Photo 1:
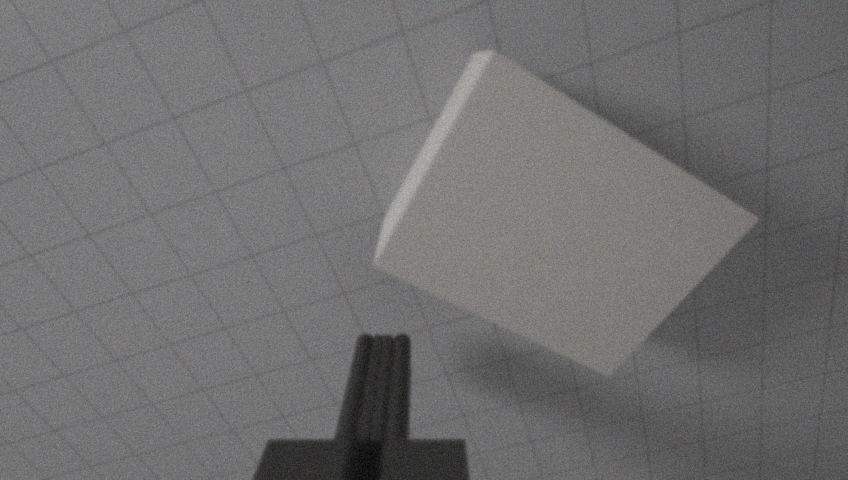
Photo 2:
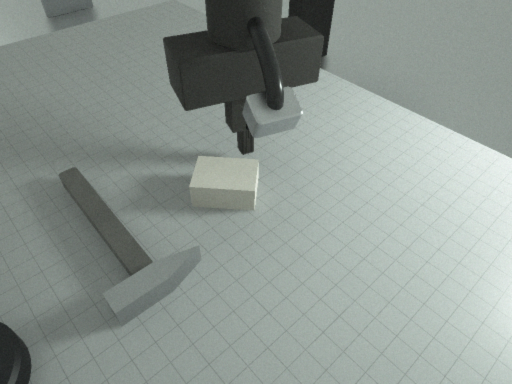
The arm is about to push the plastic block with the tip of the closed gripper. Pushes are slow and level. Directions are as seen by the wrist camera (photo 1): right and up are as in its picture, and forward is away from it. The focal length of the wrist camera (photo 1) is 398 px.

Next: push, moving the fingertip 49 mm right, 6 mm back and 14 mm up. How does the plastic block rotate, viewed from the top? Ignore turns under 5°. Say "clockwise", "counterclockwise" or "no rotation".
counterclockwise

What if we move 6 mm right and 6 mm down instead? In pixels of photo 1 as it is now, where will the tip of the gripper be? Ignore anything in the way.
(406, 379)

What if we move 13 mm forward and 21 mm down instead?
(388, 412)

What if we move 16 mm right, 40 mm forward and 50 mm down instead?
(438, 459)

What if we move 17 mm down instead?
(384, 418)
